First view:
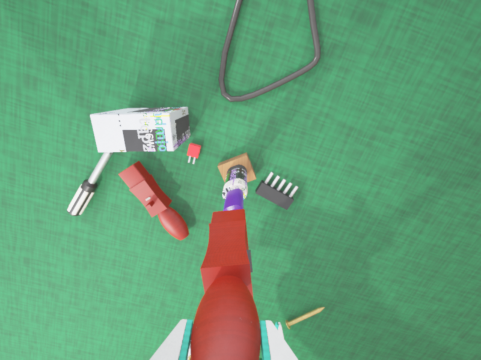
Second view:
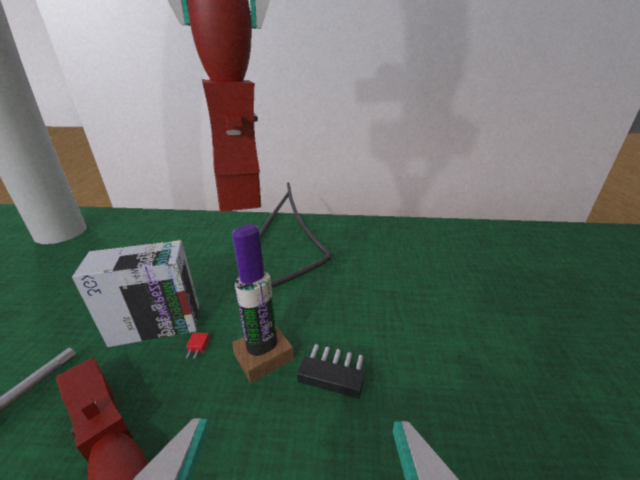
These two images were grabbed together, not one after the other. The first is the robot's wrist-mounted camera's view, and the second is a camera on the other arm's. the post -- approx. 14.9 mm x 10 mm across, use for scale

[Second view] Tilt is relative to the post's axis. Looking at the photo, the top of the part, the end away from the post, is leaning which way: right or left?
right

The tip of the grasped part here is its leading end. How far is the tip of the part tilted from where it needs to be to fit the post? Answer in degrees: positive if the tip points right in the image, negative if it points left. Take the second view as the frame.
-2°

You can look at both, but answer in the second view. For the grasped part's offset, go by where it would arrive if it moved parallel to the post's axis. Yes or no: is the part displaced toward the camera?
No

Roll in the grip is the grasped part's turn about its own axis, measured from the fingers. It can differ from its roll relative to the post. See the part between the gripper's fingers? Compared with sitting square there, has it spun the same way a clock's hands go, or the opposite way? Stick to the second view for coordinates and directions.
It has spun the opposite way to a clock's hands, by 8°.

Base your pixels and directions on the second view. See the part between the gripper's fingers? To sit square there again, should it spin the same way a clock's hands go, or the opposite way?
It should spin the same way as a clock's hands, by 8°.

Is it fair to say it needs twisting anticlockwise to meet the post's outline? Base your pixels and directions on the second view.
Yes

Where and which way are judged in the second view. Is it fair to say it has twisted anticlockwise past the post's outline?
No

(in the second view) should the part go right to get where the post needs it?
yes

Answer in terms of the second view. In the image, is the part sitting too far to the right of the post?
No
